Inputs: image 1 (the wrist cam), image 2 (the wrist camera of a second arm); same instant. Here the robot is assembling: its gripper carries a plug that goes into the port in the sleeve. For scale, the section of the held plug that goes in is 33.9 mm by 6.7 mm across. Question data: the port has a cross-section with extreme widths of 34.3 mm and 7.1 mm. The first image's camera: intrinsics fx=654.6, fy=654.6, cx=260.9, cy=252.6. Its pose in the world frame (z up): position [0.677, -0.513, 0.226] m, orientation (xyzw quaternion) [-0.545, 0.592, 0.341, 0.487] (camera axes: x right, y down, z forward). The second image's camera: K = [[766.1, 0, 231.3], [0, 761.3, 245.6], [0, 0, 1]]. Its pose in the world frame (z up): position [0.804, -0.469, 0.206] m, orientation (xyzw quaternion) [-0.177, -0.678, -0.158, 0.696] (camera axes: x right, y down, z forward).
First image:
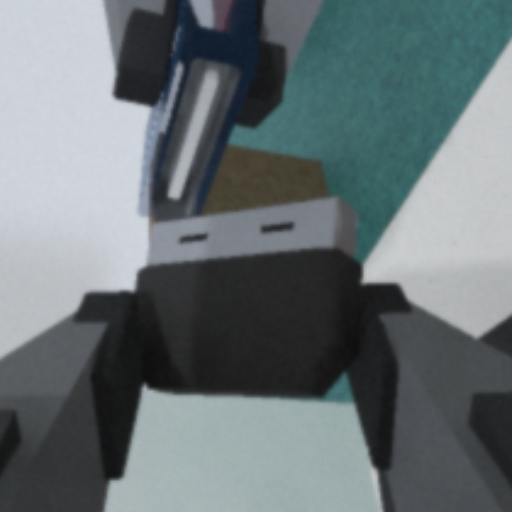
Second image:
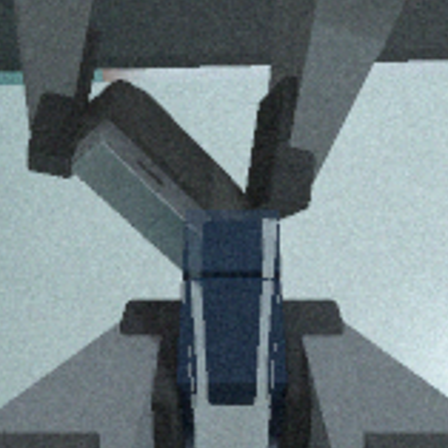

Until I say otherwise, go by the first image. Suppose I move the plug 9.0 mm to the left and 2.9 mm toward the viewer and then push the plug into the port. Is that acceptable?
No. Tilt the plug's back end 6 deg to the right and 19 deg toward the viewer, pivoting on its leading end. Twist it 41 deg anticlockwise, as seen from its back end. Then make that move, and push it straight in.

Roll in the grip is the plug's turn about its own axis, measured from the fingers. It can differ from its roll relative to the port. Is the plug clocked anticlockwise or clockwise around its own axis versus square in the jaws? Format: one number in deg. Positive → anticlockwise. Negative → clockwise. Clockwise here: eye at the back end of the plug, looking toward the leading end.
+32
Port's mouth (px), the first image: (190, 147)
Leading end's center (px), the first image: (248, 218)
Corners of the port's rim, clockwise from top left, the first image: (193, 57), (242, 68), (188, 217), (149, 210)
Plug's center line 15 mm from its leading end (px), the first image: (238, 313)
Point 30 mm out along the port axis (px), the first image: (184, 307)
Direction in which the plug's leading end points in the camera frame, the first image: [0.09, -0.95, 0.31]
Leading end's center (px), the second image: (167, 232)
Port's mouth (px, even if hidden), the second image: (231, 299)
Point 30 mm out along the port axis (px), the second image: (231, 143)
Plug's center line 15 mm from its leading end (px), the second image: (175, 184)
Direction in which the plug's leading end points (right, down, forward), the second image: [-0.02, 0.54, -0.84]
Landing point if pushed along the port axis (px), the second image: (162, 301)
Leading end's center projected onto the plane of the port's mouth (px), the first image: (246, 161)

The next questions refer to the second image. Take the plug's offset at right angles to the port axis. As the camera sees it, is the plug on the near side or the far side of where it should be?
the far side

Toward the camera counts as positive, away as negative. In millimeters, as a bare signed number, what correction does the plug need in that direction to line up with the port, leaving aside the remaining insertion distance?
1.0
